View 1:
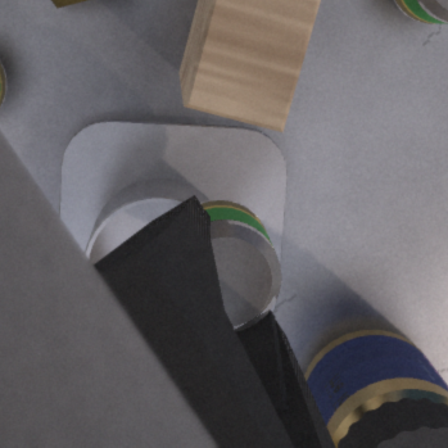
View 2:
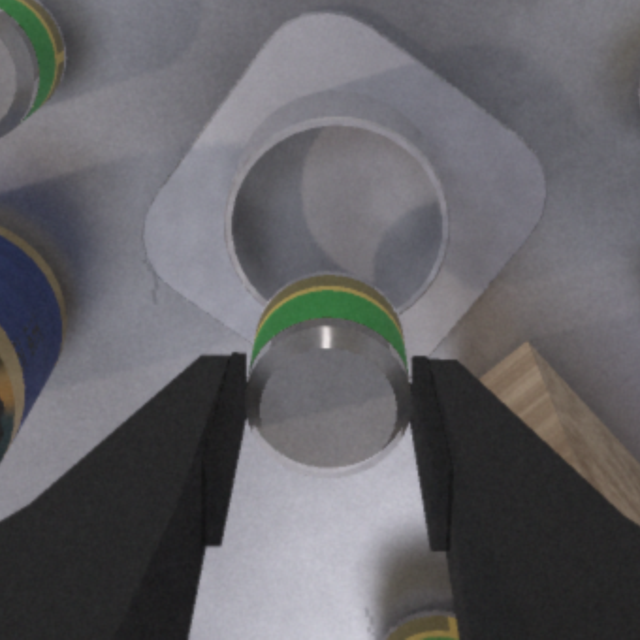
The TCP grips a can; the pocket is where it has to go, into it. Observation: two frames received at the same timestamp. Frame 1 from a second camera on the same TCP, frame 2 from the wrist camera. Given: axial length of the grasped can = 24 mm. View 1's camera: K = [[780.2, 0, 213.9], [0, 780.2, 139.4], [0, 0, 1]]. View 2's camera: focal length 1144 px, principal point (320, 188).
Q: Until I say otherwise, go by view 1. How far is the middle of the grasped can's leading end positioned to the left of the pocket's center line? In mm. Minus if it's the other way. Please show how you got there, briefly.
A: Leading end at (217, 245), pocket at (158, 270)
Gap along the axis ≈ 5.3 mm
Pushed straight in, it lands at (216, 238)
Its miss has a component of 60.2 px to the right
Scale that way ≈ 4.55 px/mm
Offset = 60.2 / 4.55 = 13.2 mm
=> -13.2

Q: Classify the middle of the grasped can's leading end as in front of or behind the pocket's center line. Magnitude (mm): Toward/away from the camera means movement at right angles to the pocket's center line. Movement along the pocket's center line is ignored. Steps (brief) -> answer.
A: View 1: leading end at (217, 245), pocket at (158, 270)
View 2: leading end at (329, 335), pocket at (337, 228)
Let g be the gap along the axis, d the offset away from view 1's camera, and s the offset to the right in view 1
s ≈ 13.2 mm
In view 1 it looks -5.8 mm out along the axis: 0.31 g + 0.94 d - 0.12 s = -5.8
In view 2 it looks 15.5 mm out along the axis: 0.3 g - 0.47 d + 0.83 s = 15.5
Solving: g = 5.4 mm, d = -6.3 mm
=> In front, 6.3 mm
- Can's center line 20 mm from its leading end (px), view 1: (224, 275)
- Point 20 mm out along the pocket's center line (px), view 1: (156, 302)
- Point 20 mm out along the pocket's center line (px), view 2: (336, 275)
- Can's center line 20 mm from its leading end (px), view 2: (328, 396)
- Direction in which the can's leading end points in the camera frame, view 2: [0.01, -0.27, 0.96]
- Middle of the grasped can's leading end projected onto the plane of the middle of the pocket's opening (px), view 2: (329, 321)
